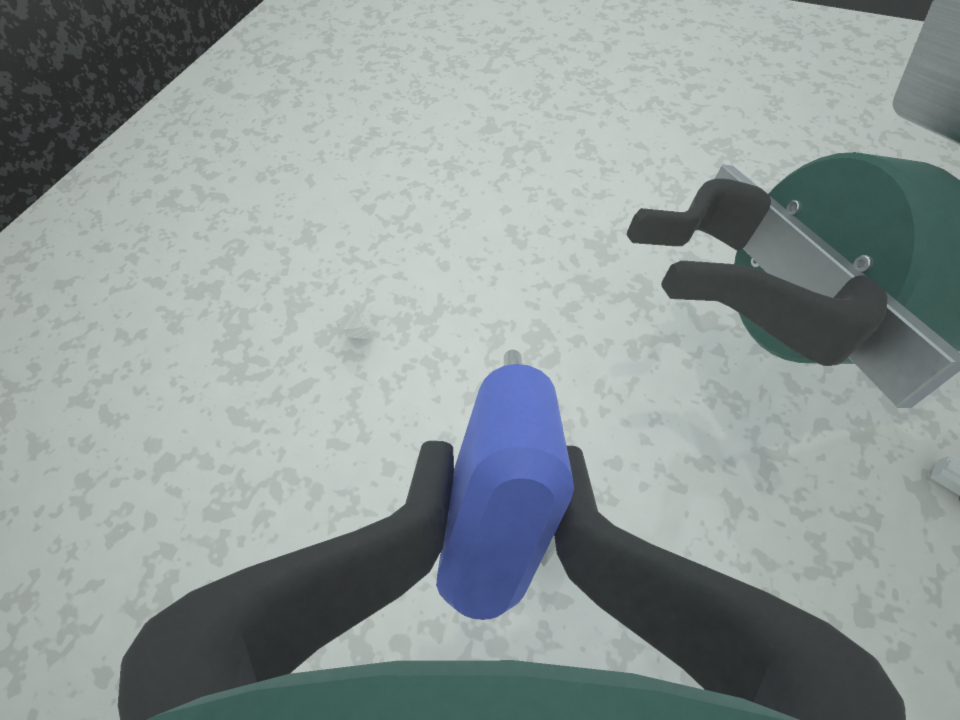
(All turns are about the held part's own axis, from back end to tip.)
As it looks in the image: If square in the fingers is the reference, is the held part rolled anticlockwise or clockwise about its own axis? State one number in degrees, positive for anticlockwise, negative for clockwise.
-14.7
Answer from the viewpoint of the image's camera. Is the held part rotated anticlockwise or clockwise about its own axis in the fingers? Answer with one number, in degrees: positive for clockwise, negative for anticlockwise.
14.7
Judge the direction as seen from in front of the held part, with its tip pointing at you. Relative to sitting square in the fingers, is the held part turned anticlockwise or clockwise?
anticlockwise
